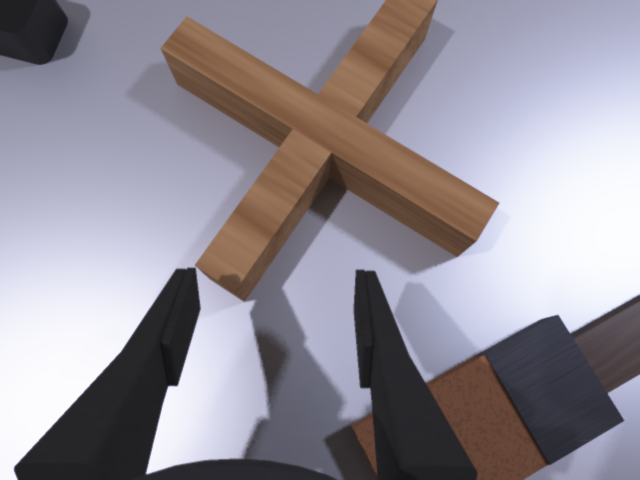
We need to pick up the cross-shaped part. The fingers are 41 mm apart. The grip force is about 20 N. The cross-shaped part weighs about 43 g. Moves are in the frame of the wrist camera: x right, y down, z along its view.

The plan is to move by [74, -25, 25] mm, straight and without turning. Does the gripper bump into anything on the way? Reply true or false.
true
